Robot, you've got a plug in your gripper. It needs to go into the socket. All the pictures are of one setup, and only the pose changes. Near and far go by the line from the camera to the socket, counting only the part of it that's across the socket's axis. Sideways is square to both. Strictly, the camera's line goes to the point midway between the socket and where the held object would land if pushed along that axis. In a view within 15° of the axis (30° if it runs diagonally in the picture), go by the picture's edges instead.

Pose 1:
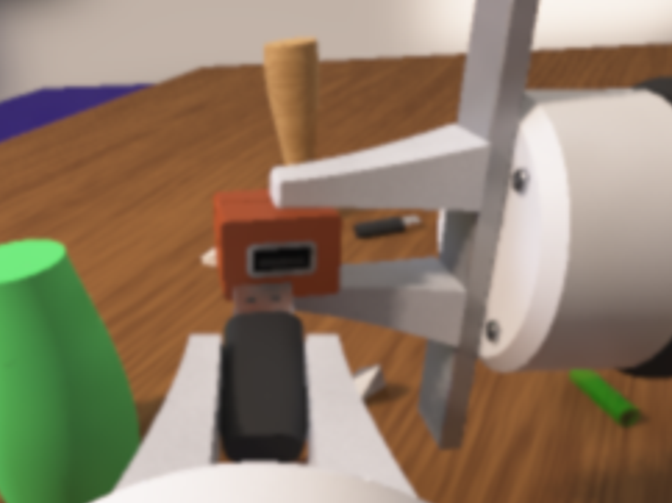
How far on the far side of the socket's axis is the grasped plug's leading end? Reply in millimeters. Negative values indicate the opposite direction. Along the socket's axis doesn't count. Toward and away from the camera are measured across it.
5

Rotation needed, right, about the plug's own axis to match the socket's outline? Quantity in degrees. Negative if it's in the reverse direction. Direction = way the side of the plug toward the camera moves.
5

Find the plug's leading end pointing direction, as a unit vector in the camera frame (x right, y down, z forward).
[0.04, -0.65, 0.76]

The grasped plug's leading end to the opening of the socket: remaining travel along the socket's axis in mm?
2 mm

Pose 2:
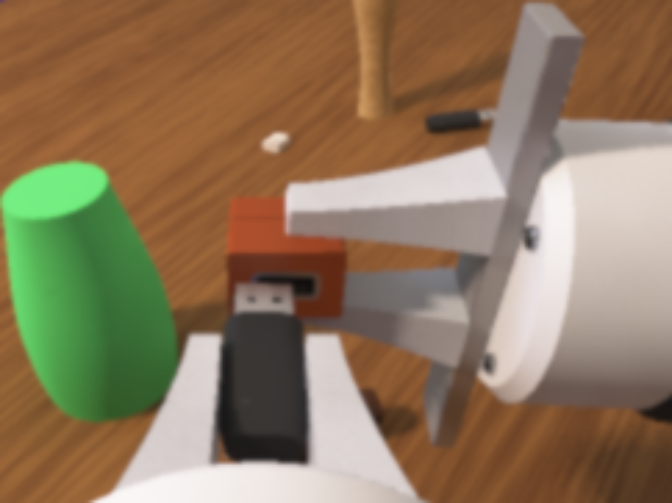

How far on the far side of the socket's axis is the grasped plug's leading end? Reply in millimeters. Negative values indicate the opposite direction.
-2

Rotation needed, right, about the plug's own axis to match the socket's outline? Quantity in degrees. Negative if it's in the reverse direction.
-2

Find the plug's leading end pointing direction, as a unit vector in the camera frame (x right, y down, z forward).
[0.04, -0.65, 0.76]

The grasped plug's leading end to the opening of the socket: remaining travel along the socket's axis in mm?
4 mm

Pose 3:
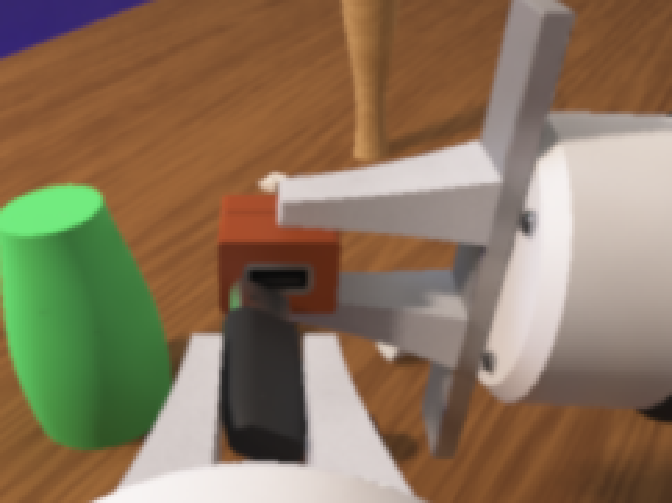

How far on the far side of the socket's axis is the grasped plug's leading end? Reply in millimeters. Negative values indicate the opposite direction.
3

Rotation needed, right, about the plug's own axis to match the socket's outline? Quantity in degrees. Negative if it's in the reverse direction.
-28

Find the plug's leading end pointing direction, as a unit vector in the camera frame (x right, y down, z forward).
[0.01, -0.62, 0.78]

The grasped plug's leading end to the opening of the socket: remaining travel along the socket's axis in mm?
1 mm

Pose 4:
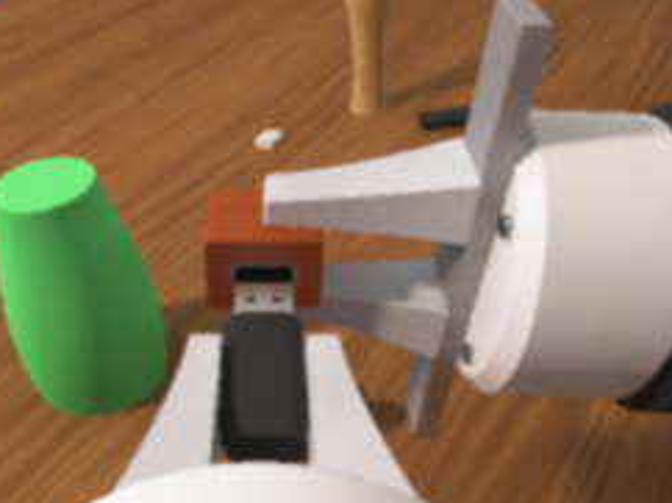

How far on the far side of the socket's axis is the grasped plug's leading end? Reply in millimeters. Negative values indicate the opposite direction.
0

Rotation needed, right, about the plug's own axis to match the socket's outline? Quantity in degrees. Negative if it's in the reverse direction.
0

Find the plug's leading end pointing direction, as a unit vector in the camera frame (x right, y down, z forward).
[0.04, -0.65, 0.76]

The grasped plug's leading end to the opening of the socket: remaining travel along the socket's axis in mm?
5 mm

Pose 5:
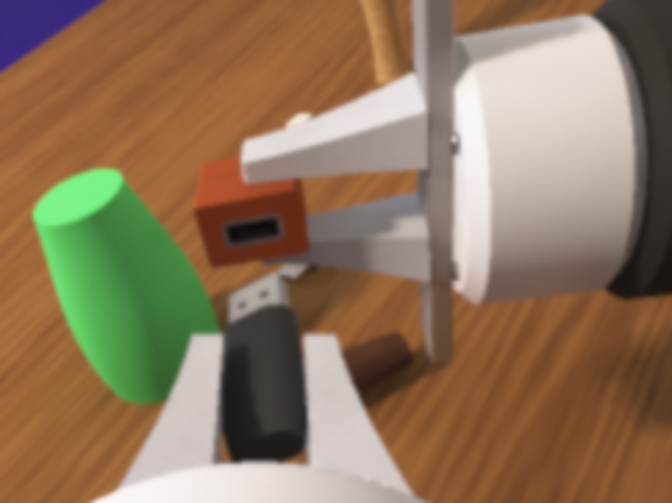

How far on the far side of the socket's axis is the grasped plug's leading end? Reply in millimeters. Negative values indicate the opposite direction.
-2

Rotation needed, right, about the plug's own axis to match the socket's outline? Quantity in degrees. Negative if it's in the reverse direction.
20

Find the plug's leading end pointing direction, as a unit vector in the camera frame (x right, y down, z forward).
[-0.01, -0.67, 0.75]

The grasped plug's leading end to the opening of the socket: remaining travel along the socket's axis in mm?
27 mm
